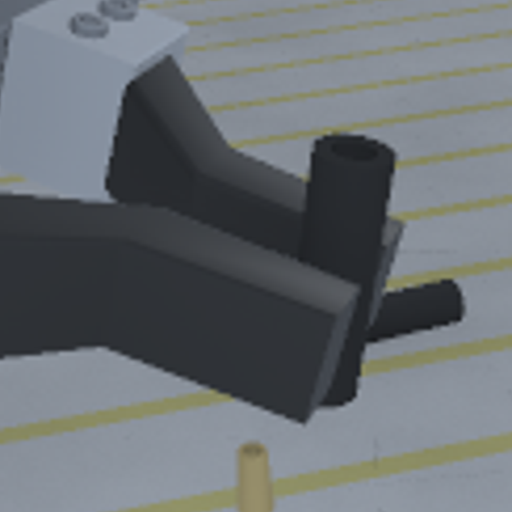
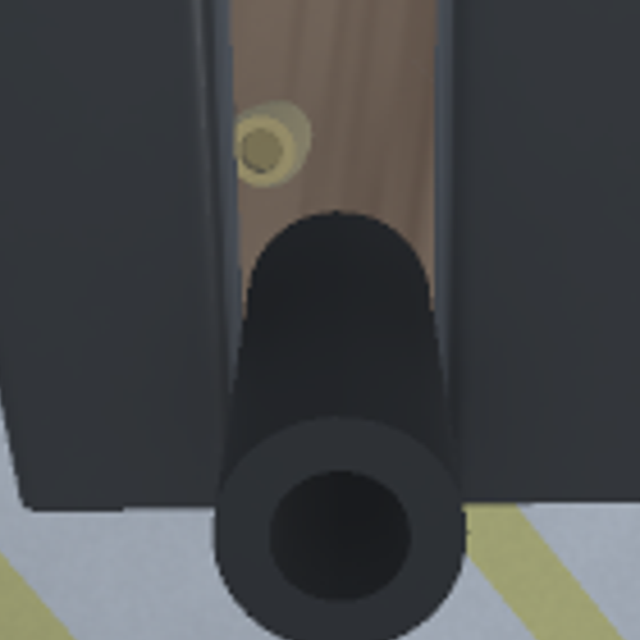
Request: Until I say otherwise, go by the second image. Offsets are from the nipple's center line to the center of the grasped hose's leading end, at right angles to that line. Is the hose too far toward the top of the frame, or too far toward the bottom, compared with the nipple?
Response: Too far toward the bottom

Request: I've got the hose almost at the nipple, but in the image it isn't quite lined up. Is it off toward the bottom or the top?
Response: bottom

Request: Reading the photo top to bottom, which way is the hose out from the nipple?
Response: Toward the bottom

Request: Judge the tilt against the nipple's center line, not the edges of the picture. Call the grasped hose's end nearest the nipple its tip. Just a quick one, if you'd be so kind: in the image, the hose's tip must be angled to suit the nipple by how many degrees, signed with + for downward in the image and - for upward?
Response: +10°

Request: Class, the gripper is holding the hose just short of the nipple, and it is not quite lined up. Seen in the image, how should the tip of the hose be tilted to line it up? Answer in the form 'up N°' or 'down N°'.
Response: down 10°

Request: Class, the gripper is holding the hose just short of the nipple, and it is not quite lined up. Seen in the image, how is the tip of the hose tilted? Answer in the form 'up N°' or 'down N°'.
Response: up 10°

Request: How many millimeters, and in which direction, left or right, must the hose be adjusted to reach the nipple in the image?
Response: 3.7 mm, left

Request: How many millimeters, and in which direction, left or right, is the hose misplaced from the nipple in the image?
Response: 3.7 mm, right
